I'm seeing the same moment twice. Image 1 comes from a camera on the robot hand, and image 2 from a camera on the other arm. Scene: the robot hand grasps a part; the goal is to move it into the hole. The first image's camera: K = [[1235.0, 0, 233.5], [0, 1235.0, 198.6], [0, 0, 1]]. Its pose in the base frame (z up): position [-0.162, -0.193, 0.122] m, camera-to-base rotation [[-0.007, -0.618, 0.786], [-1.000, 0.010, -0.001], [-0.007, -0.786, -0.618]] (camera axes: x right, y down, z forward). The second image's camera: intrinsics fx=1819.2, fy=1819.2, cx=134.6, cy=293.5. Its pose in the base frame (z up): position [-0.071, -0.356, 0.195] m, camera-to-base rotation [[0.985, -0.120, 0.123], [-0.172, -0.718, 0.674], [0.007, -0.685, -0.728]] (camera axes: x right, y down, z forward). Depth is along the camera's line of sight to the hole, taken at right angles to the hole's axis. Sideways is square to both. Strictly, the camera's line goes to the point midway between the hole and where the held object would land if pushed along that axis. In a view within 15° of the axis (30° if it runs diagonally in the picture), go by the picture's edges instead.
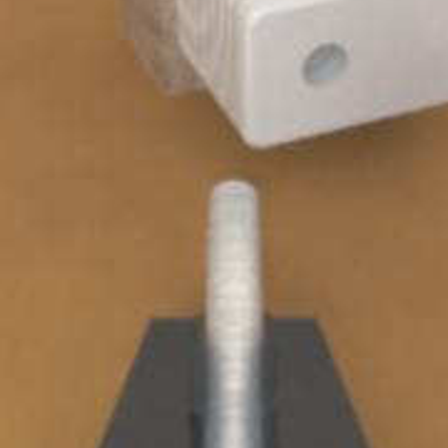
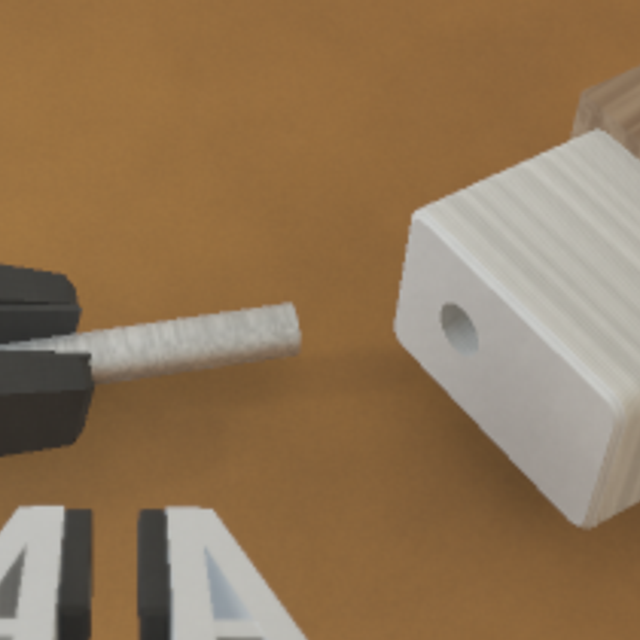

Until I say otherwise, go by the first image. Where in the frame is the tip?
[233, 200]
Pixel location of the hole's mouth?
[325, 66]
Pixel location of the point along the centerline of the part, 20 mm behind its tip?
[233, 295]
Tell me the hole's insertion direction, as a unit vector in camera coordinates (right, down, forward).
[-0.37, -0.57, 0.73]
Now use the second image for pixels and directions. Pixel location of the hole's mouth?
[459, 330]
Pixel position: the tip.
[294, 329]
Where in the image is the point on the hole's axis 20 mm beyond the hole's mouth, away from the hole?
[333, 391]
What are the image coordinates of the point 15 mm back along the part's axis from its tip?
[188, 344]
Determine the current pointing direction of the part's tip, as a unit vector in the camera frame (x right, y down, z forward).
[0.99, -0.14, 0.09]
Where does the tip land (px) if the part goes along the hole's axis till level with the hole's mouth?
[359, 298]
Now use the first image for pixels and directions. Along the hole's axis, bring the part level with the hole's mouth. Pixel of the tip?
[206, 158]
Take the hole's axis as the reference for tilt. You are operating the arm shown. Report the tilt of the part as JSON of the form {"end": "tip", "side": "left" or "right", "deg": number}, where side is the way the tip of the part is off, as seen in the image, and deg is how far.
{"end": "tip", "side": "right", "deg": 20}
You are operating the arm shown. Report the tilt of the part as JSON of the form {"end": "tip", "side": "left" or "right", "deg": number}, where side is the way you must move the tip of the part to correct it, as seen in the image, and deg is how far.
{"end": "tip", "side": "left", "deg": 20}
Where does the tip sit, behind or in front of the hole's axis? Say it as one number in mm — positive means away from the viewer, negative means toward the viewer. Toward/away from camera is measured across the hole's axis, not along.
0
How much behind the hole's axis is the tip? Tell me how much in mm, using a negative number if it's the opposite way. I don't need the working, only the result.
0
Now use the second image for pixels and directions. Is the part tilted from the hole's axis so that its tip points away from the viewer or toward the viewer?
Toward
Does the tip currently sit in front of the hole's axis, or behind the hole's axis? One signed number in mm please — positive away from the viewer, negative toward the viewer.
21
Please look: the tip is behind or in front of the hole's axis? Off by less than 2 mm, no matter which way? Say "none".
Behind
